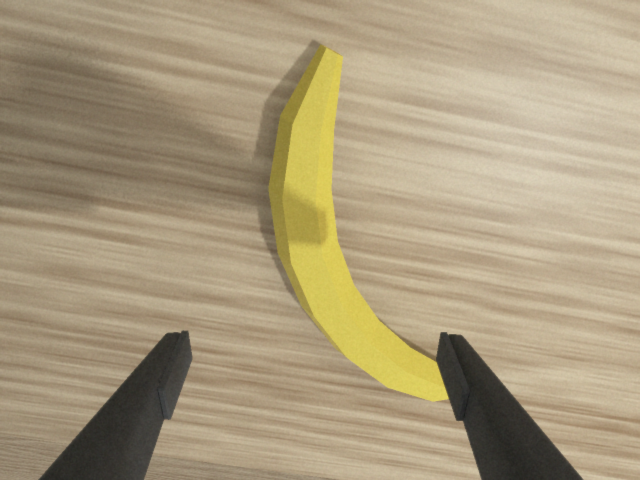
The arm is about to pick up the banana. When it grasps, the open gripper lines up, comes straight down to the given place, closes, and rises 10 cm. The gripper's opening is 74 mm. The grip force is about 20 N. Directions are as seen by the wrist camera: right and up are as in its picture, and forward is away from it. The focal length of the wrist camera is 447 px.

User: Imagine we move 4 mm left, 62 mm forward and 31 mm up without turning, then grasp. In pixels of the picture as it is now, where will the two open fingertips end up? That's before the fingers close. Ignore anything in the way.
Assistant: [222, 239] and [391, 240]

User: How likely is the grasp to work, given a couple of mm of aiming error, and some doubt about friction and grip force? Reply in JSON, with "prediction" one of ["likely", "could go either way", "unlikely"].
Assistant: {"prediction": "likely"}
